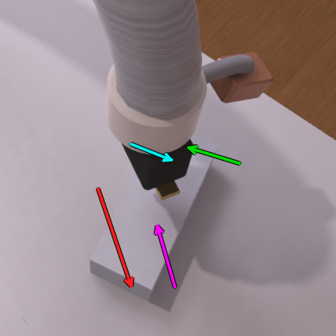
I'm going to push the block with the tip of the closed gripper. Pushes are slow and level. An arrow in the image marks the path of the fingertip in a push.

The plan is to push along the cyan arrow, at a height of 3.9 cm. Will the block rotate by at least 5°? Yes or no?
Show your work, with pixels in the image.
The push goes from (131, 144) to (171, 159).
In the image, it goes mostly right.
The center of mass is at (155, 208). Projected to the push's height, it's at (156, 202).
The push's line passes above the center of mass.
Pushing right, above the center of mass, turns it clockwise.
Answer: Yes
